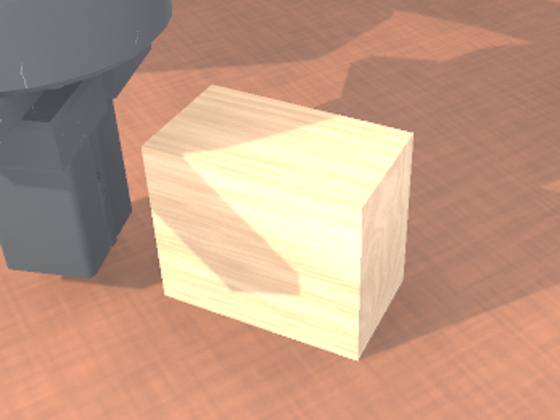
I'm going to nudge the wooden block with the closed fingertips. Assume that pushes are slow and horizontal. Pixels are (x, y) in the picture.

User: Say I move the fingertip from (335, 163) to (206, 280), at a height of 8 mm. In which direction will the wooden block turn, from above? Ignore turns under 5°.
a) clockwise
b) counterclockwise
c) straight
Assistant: b
